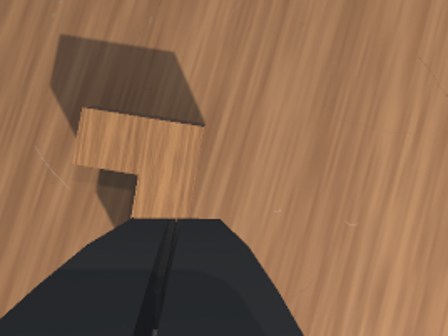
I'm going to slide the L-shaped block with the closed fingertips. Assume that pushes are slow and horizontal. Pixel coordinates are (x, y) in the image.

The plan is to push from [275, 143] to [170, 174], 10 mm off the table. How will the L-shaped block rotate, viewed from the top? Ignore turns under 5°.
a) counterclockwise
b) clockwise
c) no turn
c
